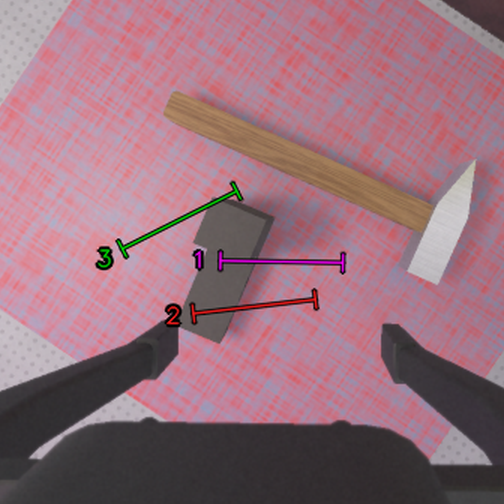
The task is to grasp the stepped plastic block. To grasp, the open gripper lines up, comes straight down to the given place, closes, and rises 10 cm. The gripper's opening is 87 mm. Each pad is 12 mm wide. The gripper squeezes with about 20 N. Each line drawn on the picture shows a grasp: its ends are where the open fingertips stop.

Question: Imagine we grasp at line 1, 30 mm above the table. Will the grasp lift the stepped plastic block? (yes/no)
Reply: no
